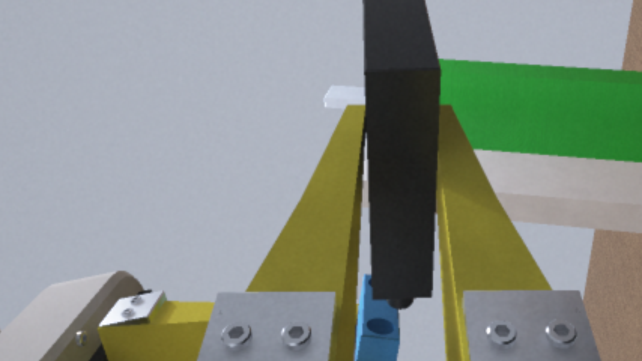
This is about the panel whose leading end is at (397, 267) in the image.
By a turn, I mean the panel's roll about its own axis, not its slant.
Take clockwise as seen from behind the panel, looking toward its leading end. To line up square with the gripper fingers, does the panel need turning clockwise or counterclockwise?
clockwise
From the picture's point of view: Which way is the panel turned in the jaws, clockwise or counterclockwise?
counterclockwise
